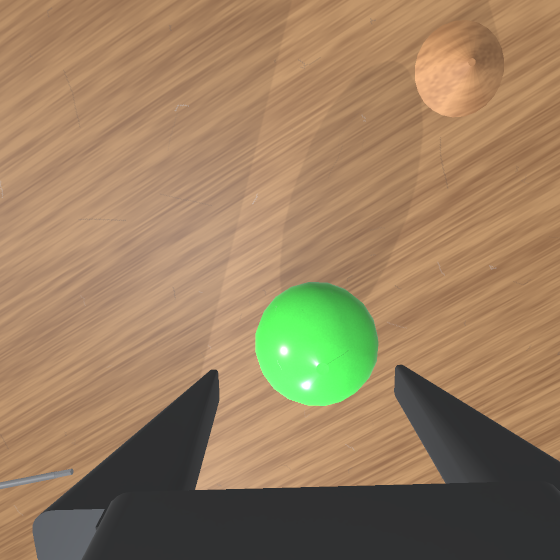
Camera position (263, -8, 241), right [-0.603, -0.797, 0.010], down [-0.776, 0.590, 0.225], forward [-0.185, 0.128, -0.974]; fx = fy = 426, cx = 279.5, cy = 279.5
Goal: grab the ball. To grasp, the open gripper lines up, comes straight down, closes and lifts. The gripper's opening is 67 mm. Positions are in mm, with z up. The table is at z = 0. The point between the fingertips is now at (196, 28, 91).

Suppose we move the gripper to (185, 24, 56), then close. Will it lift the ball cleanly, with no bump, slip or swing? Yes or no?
No

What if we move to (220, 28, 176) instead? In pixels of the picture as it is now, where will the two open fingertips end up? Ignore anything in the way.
(69, 508) and (449, 498)

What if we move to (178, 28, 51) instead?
(253, 373) and (392, 369)
